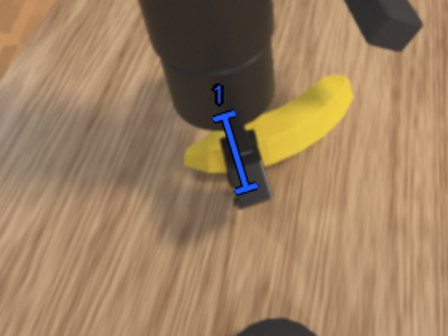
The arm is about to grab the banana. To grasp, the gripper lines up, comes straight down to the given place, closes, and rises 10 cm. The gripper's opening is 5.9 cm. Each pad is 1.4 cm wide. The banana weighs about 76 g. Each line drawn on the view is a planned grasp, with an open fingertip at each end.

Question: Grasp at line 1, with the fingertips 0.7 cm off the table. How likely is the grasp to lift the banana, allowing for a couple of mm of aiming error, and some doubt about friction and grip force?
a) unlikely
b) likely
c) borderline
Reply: b
